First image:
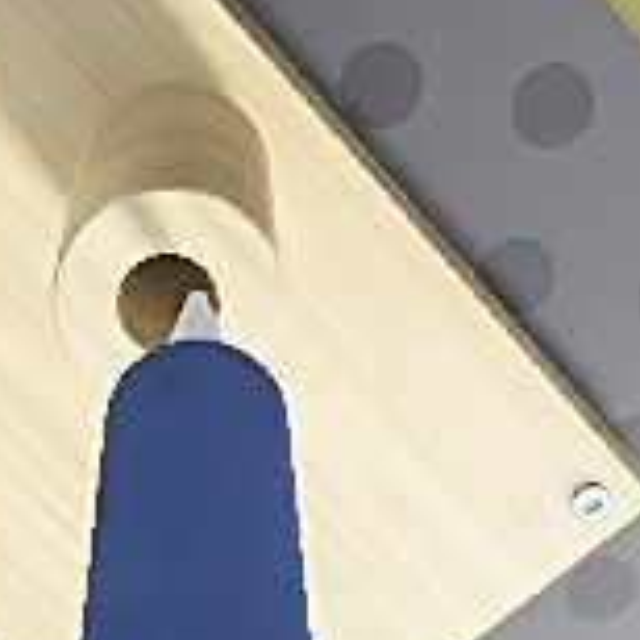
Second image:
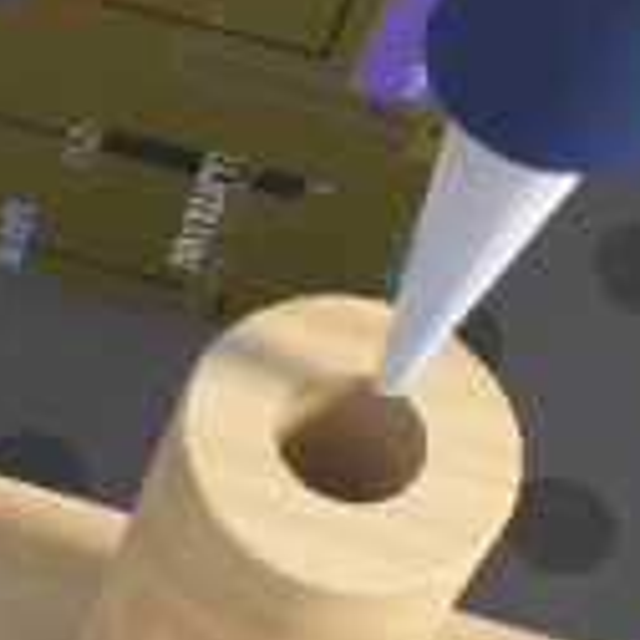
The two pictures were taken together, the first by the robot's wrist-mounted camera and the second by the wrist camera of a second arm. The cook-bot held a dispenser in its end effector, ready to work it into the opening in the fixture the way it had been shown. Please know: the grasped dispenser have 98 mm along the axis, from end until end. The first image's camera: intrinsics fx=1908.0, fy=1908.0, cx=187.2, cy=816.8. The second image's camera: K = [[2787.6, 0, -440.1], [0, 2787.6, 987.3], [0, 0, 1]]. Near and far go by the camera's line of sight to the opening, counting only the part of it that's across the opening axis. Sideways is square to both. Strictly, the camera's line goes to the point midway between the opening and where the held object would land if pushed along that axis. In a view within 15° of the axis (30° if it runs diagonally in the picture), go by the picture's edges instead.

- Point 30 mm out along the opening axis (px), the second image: [519, 121]
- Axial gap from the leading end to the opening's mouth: 2.3 mm
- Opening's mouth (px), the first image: [168, 304]
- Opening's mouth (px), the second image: [351, 437]
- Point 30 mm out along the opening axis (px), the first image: [162, 433]
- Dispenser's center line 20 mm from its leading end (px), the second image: [498, 178]
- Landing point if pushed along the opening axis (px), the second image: [376, 405]
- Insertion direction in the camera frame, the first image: [0.01, -0.55, 0.83]
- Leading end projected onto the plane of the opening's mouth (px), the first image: [197, 292]

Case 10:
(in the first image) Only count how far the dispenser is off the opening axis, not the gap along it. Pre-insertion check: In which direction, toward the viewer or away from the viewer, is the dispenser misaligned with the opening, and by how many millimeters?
Toward the viewer, 1.2 mm

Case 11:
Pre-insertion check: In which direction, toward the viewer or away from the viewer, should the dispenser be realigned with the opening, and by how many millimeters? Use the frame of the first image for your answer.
Away from the viewer, 1.2 mm
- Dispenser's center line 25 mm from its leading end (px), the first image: [196, 406]
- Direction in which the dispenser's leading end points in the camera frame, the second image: [-0.02, 0.36, 0.93]

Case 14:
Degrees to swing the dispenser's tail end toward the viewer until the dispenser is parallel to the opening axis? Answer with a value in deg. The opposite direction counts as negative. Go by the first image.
0

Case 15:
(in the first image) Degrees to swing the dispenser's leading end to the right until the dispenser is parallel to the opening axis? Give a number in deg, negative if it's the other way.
0
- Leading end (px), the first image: [197, 300]
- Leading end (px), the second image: [387, 384]
